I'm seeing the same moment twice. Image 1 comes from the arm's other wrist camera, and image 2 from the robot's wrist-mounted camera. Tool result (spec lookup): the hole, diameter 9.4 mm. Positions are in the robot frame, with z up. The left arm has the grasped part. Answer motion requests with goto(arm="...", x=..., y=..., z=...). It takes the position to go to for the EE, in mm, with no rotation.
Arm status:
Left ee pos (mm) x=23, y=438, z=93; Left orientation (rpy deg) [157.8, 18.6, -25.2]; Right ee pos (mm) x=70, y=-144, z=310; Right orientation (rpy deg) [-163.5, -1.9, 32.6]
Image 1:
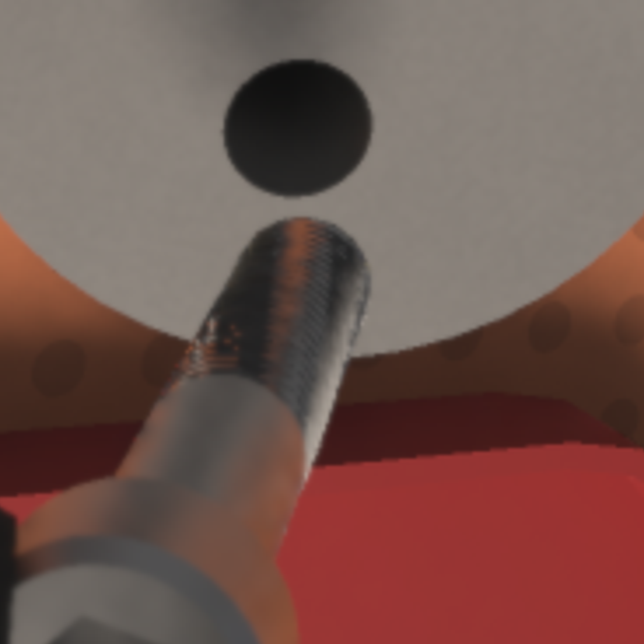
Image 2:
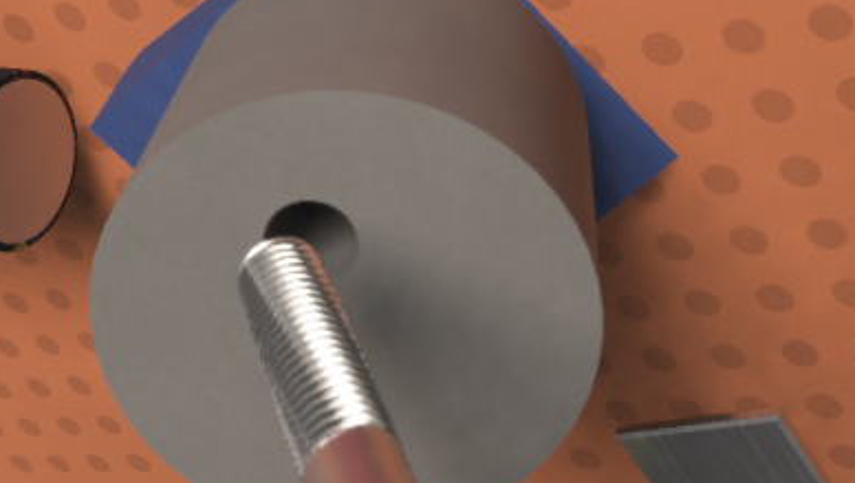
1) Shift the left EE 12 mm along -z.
goto(arm="left", x=23, y=438, z=81)
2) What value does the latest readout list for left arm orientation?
[157.8, 18.6, -25.2]
